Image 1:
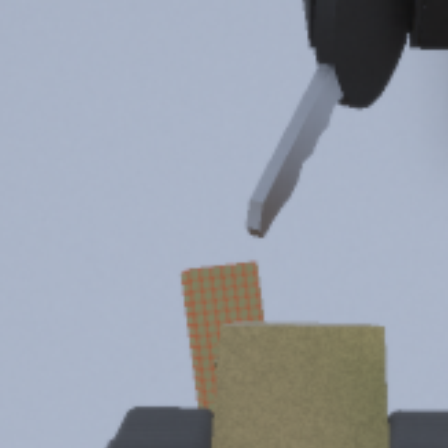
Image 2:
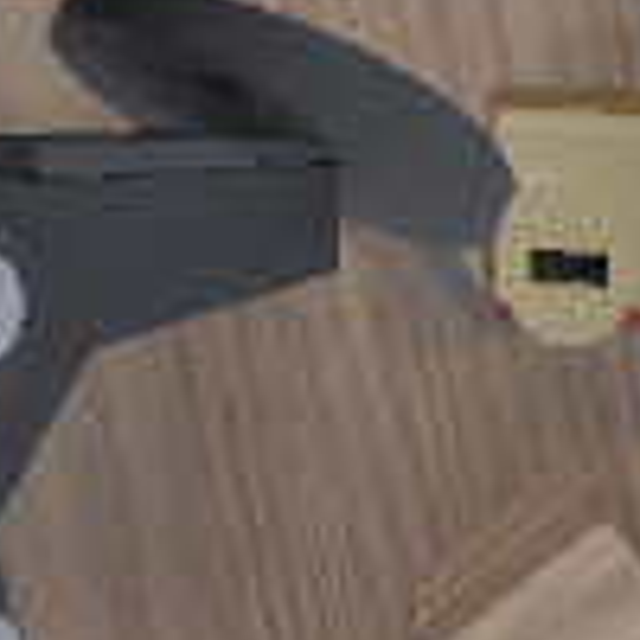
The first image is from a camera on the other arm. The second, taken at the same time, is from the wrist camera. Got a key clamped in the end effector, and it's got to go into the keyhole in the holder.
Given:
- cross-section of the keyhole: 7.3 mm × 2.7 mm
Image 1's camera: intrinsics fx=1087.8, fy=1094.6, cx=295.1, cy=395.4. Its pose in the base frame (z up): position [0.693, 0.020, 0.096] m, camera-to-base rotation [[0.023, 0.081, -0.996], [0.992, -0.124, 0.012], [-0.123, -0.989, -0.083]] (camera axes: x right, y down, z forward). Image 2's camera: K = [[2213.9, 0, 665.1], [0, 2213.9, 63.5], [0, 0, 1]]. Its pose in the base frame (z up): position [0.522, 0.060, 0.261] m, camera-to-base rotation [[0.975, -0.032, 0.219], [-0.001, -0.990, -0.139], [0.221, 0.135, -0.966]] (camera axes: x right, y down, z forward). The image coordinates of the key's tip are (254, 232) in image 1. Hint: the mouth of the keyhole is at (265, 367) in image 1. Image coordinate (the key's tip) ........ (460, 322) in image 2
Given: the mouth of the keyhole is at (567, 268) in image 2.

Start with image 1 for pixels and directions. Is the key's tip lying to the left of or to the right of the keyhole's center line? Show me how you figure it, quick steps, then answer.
Tip at (254, 232), keyhole at (265, 367)
Gap along the axis ≈ 20.8 mm
Pushed straight in, it lands at (248, 355)
Its miss has a component of 17.8 px left
Scale that way ≈ 7.8 px/mm
Offset = 17.8 / 7.8 = 2.3 mm
=> Left
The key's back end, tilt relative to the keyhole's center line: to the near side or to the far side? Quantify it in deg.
17 degrees to the near side
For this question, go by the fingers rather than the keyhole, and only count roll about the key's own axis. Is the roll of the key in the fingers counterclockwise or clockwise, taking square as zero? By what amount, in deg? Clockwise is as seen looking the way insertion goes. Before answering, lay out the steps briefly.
Across its tip, its midline runs from (247, 231) to (261, 234)
Square in the fingers, that would run from (247, 229) to (261, 235)
So it's rolled about 17° clockwise
=> 17 degrees clockwise
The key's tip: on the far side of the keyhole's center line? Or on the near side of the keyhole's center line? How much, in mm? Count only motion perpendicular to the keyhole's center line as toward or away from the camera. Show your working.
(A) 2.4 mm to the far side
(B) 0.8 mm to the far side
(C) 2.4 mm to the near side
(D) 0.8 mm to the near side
Image 1: tip at (254, 232), keyhole at (265, 367)
Image 2: tip at (460, 322), keyhole at (567, 268)
Let g be the gap along the axis, d the offset away from image 1's camera, and s the offset to the right in image 1
s ≈ -2.3 mm
In image 1 it looks 18.4 mm out along the axis: 0.81 g - 0.58 d - 0.01 s = 18.4
In image 2 it looks 8.2 mm out along the axis: 0.48 g + 0.87 d - 0.11 s = 8.2
Solving: g = 21.0 mm, d = -2.4 mm
=> C
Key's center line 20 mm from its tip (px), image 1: (313, 117)
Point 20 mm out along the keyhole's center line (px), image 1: (270, 250)
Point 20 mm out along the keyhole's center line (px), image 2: (436, 289)
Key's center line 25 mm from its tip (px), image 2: (360, 204)
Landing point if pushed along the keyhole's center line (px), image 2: (595, 295)
